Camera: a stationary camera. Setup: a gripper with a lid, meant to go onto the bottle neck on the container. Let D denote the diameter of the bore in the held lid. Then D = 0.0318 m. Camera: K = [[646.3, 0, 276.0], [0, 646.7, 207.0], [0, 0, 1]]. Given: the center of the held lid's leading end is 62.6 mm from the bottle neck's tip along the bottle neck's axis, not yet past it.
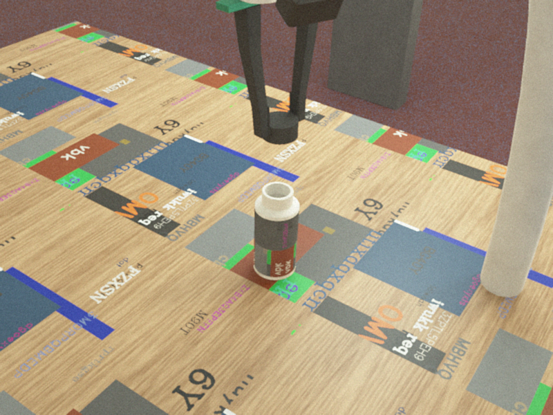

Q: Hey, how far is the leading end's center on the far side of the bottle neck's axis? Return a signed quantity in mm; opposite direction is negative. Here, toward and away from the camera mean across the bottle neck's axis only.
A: 0.0
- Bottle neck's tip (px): (277, 190)
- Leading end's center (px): (279, 135)
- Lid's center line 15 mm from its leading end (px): (279, 121)
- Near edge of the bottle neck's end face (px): (277, 199)
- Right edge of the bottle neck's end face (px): (292, 191)
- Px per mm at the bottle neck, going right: 1.0
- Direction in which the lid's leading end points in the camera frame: [-0.01, 0.81, 0.59]
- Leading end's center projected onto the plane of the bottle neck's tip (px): (277, 190)
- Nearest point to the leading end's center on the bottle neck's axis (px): (279, 135)
